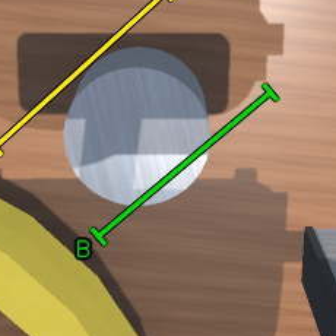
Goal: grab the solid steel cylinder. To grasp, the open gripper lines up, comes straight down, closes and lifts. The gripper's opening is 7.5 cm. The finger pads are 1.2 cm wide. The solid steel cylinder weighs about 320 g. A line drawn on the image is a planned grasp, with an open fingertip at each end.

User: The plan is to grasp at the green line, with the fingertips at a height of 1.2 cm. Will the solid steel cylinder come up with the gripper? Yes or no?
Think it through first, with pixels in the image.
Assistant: Open fingertips: (98, 236) and (270, 92)
Way in: clear.
The fingers overlap it by 1.4 cm from their tips.
They meet a corner or a slope.
That's too steep for friction to hold.
Answer: No
